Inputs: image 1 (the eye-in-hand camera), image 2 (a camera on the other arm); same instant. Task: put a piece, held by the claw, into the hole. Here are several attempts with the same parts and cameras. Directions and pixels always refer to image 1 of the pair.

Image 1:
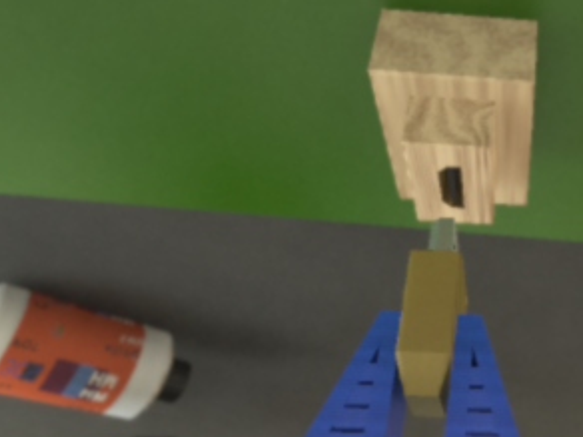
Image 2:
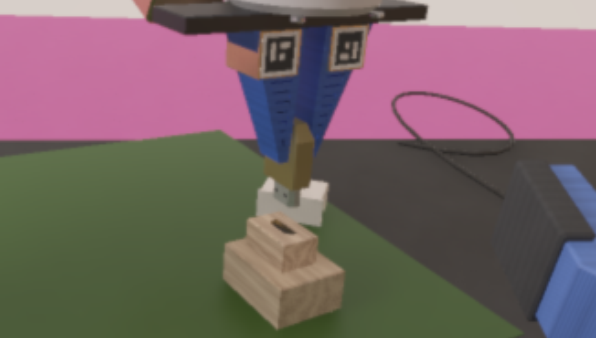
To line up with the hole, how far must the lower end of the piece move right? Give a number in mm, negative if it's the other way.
0.0

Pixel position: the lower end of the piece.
(445, 236)

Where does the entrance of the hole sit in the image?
(451, 188)

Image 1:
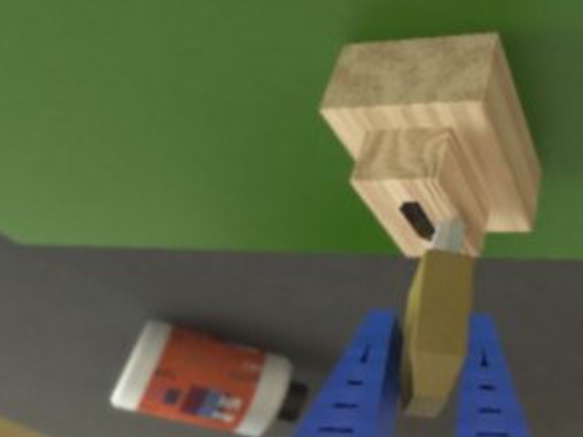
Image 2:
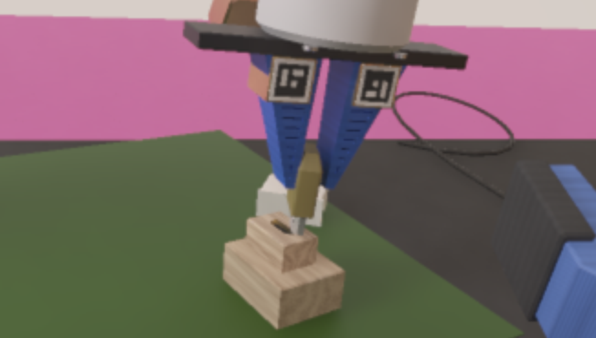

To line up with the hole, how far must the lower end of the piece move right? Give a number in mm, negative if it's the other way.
-5.3

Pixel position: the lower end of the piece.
(445, 236)

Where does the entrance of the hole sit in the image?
(420, 223)

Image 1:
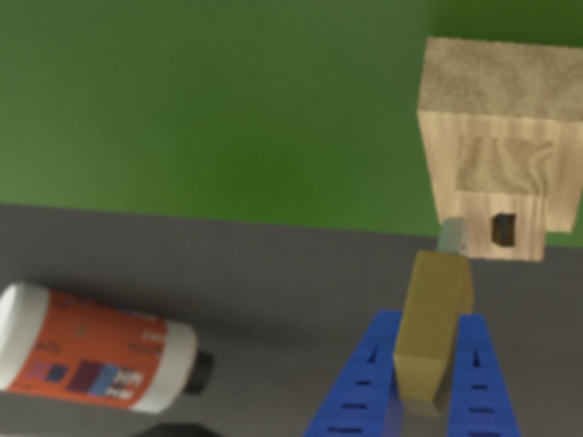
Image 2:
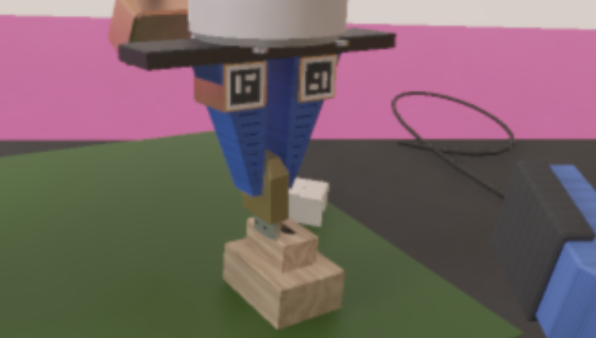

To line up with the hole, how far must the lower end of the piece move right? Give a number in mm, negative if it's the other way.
8.9

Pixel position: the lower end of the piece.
(456, 233)

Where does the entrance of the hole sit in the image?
(502, 230)
